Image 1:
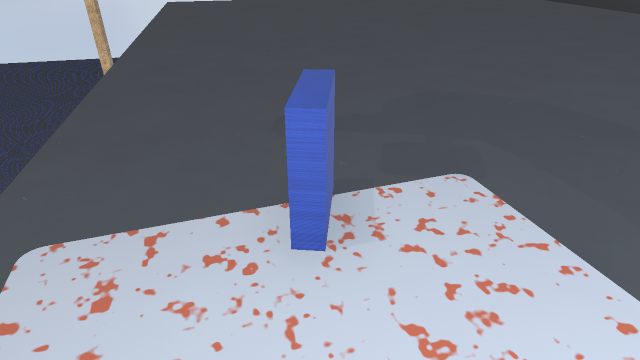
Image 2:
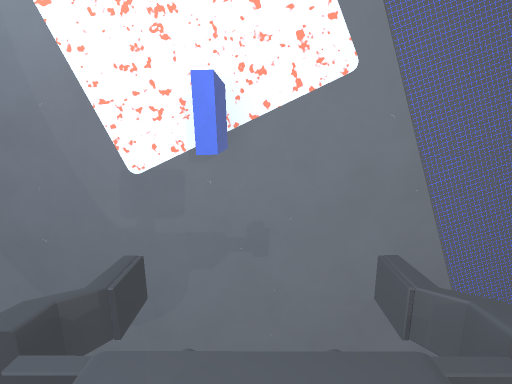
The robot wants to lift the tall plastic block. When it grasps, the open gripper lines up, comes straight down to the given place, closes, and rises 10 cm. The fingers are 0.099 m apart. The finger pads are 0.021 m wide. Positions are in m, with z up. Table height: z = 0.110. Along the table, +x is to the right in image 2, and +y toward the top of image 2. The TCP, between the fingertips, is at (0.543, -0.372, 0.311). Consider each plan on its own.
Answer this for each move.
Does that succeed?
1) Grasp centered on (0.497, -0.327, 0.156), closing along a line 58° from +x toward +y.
No
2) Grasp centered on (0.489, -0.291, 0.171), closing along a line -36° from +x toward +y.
Yes
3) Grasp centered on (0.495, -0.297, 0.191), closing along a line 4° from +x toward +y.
No
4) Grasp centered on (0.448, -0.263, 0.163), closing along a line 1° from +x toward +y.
No
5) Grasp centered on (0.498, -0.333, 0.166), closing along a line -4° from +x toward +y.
Yes
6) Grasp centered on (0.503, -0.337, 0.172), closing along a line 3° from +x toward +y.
Yes
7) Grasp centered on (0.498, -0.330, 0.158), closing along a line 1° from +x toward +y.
Yes
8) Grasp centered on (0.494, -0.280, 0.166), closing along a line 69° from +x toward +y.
No
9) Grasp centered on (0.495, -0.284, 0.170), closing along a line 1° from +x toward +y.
Yes
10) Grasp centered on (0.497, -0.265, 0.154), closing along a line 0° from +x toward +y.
Yes
